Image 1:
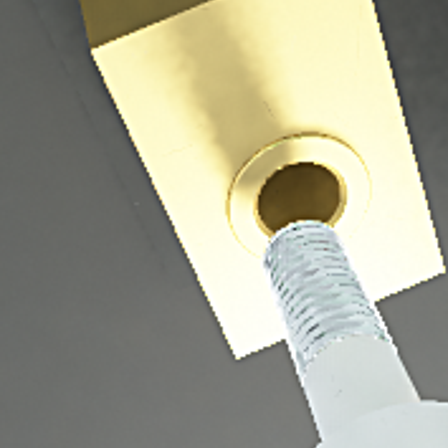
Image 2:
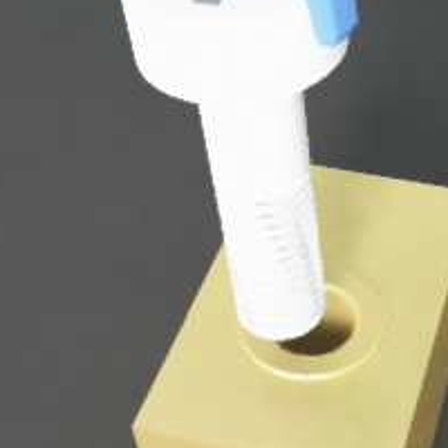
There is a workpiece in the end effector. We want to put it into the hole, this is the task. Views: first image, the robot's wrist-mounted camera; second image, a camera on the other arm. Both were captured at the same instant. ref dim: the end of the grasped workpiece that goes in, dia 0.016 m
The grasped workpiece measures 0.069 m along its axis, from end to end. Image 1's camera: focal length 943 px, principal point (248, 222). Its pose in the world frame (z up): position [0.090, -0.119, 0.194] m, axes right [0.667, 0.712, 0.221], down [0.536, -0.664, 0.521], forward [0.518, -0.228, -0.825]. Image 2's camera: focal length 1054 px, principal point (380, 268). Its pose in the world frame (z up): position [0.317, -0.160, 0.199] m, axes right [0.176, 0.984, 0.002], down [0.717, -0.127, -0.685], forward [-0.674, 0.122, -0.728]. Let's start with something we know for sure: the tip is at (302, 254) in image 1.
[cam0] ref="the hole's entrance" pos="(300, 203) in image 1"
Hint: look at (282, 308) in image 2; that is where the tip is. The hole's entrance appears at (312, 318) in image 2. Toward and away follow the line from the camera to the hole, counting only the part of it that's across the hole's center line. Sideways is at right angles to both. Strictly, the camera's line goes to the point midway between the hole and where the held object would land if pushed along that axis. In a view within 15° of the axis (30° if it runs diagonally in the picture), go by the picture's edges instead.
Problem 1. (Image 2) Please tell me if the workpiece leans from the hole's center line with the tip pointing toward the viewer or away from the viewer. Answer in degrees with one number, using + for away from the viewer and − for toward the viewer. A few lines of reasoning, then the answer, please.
If it were straight, the workpiece would be seen about 41° from end-on
It's seen about 43° from end-on
Its back end leans 43 - 41 = 2° away from the viewer, so its tip points toward the viewer
Answer: -2

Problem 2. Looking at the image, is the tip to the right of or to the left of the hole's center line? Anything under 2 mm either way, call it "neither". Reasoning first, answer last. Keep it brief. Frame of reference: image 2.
Tip at (282, 308), hole at (312, 318)
Gap along the axis ≈ 7.8 mm
Pushed straight in, it lands at (284, 336)
Its miss has a component of 28.7 px to the left
Scale that way ≈ 5.34 px/mm
Offset = 28.7 / 5.34 = 5.4 mm
Answer: Left

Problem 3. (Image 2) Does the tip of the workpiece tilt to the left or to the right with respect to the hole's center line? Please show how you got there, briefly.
Tip at (282, 308)
50 mm back along its center line: (248, 79)
If it were straight, that would be at (259, 84)
The difference has a component of 10.7 px to the left
At about 6.85 px/mm, that's 10.7 / 6.85 = 1.6 mm
Its back end leans asin(1.6 / 50) = 2° that way, so its tip points to the right
Answer: Right

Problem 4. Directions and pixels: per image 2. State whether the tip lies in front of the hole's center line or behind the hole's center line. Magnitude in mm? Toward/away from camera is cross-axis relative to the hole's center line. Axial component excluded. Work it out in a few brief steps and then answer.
Image 2: tip at (282, 308), hole at (312, 318)
Image 1: tip at (302, 254), hole at (300, 203)
Let g be the gap along the axis, d the offset away from image 2's camera, and s the offset to the right in image 2
s ≈ -5.4 mm
In image 2 it looks 2.1 mm out along the axis: 0.65 g + 0.76 d + 0.02 s = 2.1
In image 1 it looks 8.6 mm out along the axis: 0.57 g - 0.8 d - 0.2 s = 8.6
Solving: g = 7.8 mm, d = -3.8 mm
Answer: 3.8 mm in front
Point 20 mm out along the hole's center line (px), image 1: (332, 261)
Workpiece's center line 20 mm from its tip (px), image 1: (329, 320)
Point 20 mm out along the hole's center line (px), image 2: (306, 244)
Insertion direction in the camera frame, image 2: [0.00, 0.69, 0.73]
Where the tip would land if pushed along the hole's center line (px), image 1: (291, 232)
